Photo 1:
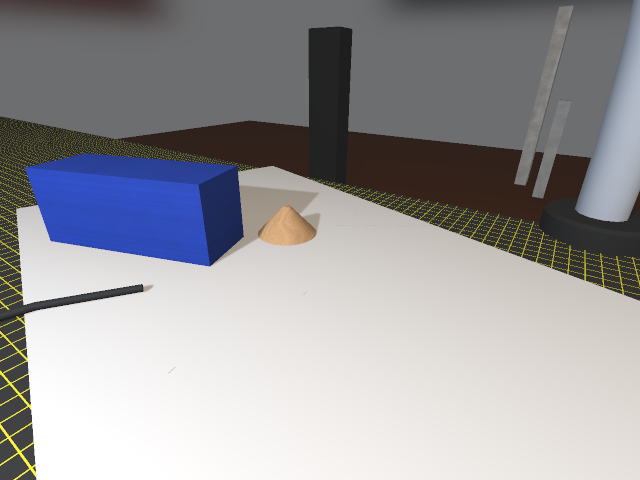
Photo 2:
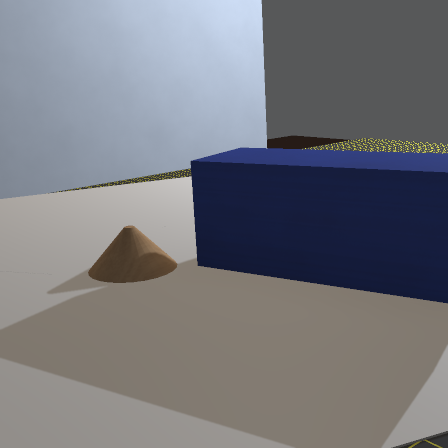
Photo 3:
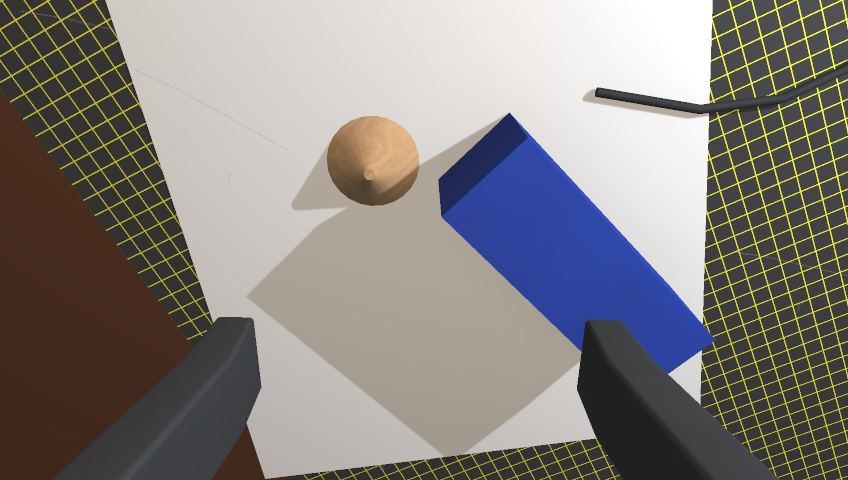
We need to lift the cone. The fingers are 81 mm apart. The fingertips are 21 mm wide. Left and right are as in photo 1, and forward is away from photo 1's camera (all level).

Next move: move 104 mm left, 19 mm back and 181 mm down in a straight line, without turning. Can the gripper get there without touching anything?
No
